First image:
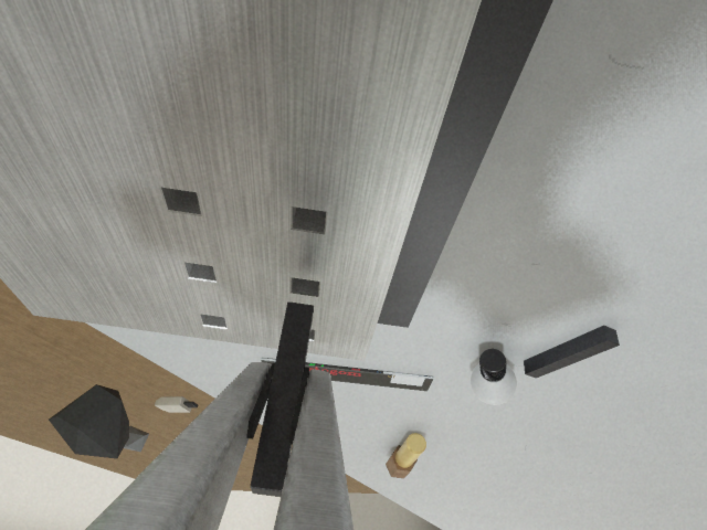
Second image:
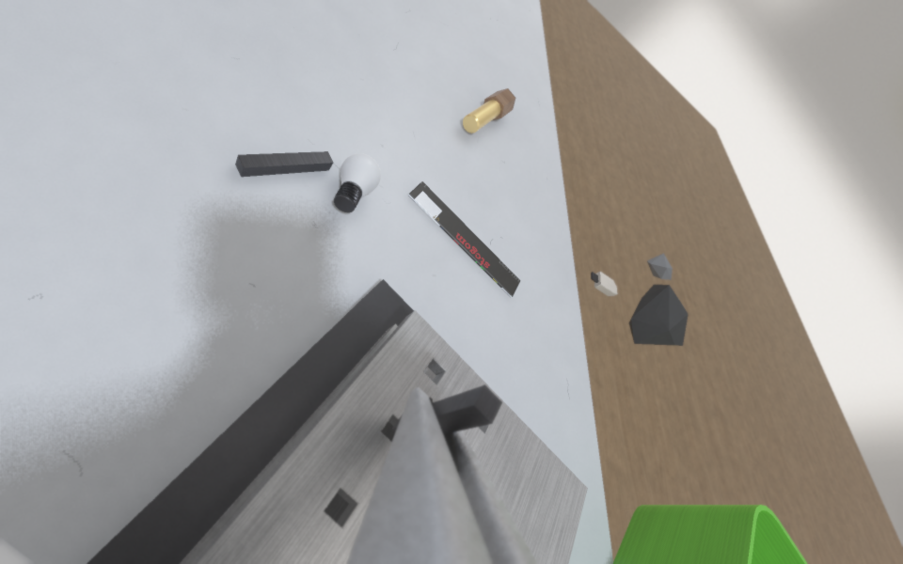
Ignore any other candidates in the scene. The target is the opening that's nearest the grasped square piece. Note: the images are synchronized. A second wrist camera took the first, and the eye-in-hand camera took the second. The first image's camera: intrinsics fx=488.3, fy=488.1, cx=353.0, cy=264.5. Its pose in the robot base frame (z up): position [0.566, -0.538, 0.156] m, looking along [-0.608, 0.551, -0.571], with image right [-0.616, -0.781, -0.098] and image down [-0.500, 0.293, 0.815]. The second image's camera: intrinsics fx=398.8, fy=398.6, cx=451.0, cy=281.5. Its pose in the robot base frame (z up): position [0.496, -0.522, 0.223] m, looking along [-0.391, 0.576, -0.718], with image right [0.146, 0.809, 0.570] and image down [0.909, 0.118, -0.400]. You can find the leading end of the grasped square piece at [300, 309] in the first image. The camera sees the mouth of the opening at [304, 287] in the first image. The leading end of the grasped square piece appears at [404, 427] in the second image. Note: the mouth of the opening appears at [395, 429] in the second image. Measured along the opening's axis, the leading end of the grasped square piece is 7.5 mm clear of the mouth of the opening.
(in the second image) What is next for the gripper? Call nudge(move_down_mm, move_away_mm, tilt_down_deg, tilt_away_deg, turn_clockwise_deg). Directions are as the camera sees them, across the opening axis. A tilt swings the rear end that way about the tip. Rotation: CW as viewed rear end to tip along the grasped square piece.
nudge(-0.2, 0.2, 0, 0, 0)
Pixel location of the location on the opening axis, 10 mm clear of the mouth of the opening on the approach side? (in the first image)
[299, 317]
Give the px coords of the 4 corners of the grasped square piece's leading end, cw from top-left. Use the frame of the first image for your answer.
[287, 301], [314, 304], [313, 317], [287, 313]
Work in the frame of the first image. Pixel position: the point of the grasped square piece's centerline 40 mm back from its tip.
[273, 457]
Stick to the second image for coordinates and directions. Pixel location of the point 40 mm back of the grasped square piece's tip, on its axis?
[472, 408]
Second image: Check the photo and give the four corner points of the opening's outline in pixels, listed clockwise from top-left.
[393, 414], [408, 428], [396, 446], [381, 431]
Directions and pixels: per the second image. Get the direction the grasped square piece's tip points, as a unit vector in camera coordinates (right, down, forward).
[-0.57, 0.40, 0.72]
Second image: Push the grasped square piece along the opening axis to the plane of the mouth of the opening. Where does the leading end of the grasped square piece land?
[394, 430]
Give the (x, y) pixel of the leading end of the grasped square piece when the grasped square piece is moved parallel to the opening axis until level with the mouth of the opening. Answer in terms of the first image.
[304, 286]
